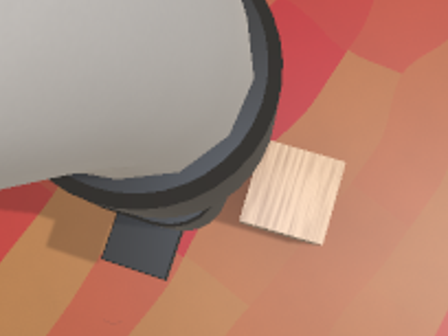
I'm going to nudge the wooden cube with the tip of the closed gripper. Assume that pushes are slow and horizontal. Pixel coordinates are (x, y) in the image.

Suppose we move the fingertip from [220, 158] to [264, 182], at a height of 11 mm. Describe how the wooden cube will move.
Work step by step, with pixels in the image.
In the image, it goes mostly right.
The center of mass is at [290, 194].
The push's line passes through the center of mass.
Pushing right, through the center of mass, slides it with almost no turn.
Answer: It slides along with almost no turn.
